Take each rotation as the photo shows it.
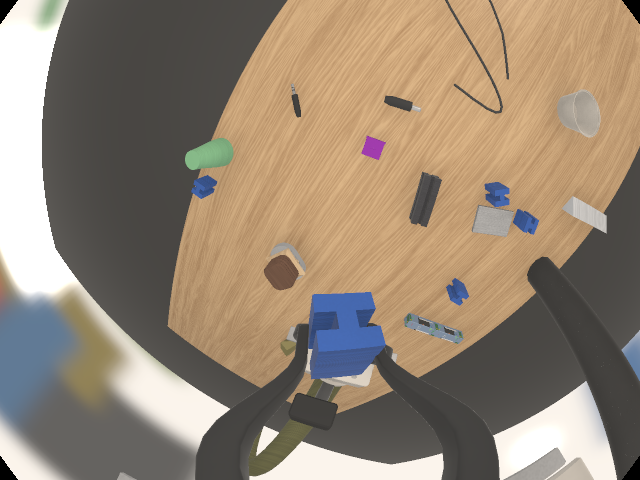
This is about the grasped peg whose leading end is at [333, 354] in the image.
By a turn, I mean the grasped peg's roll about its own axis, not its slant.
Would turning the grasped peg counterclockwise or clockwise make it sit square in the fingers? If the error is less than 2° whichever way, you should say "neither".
clockwise
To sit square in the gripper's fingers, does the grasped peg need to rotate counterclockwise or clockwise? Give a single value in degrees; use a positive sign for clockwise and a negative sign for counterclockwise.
6
